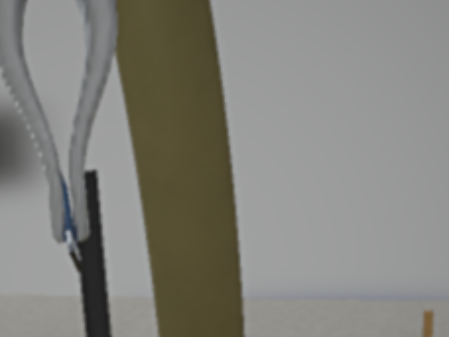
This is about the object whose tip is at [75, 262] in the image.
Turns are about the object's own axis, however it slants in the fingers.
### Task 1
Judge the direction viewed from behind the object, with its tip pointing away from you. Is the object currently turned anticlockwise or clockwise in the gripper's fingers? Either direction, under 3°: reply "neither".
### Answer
clockwise
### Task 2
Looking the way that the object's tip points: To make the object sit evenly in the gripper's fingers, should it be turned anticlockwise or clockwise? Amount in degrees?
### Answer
17° anticlockwise
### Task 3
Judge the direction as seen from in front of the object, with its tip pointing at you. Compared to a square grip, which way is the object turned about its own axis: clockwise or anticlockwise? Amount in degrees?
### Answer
17° anticlockwise
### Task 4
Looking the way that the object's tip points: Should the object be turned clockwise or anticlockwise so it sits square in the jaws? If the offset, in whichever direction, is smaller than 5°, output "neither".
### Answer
anticlockwise
